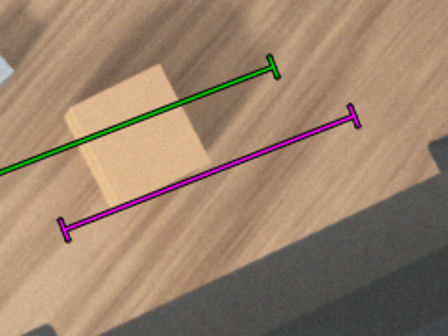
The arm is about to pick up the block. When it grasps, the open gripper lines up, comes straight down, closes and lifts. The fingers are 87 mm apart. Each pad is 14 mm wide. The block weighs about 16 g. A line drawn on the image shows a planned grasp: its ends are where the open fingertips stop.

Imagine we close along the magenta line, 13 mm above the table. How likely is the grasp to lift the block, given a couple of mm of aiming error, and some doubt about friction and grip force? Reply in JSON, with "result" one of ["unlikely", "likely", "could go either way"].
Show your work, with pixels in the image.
Open fingertips: (64, 230) and (354, 116)
Way in: clear.
The fingers overlap it by 9 mm from their tips.
They meet a corner or a slope.
That's too steep for friction to hold.
Answer: {"result": "unlikely"}
